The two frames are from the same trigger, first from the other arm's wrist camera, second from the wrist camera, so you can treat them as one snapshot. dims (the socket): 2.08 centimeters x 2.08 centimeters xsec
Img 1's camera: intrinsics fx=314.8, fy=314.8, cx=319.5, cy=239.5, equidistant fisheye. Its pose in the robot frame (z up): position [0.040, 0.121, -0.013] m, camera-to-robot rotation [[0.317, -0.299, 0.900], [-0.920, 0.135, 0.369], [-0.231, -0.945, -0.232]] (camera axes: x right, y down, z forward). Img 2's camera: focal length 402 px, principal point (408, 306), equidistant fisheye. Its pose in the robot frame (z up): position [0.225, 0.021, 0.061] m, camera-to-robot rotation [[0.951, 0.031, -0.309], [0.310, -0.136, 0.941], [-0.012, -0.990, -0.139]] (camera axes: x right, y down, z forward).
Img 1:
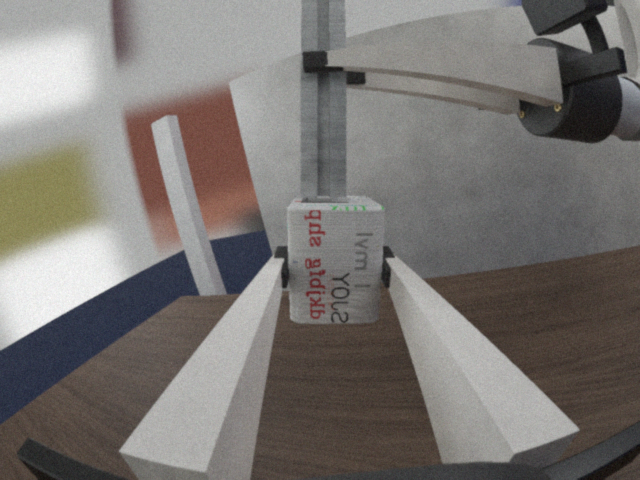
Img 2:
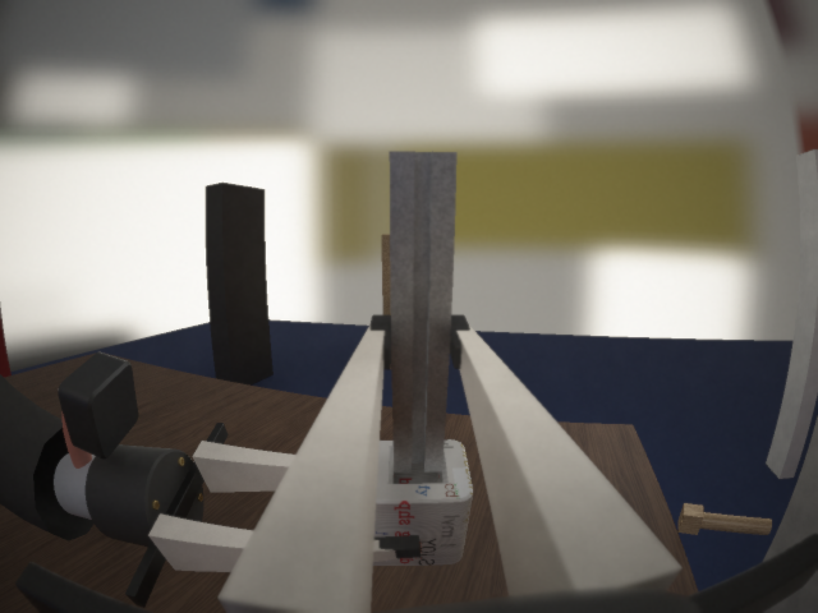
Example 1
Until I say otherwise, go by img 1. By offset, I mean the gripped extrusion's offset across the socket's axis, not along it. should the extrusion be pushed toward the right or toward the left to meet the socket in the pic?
toward the right

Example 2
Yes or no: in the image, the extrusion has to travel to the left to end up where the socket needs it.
No

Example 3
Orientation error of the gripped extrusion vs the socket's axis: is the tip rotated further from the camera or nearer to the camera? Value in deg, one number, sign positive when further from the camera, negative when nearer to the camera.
0

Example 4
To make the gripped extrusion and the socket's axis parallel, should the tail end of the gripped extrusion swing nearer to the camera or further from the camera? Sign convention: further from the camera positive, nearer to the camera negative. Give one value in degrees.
0
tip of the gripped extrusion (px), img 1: (323, 195)
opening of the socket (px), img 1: (328, 200)
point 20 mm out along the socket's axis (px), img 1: (328, 157)
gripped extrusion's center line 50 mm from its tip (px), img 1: (323, 90)
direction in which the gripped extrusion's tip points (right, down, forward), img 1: [0.00, 0.97, 0.23]
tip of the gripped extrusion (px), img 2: (417, 456)
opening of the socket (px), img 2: (417, 463)
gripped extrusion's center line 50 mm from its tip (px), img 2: (419, 357)
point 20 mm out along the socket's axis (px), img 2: (418, 428)
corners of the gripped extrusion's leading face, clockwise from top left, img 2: (394, 442), (438, 441), (441, 471), (394, 472)
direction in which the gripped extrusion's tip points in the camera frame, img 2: [0.00, 0.93, 0.36]
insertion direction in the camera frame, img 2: [0.00, 0.93, 0.36]
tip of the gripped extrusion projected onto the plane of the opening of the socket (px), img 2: (417, 459)
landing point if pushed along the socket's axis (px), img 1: (323, 200)
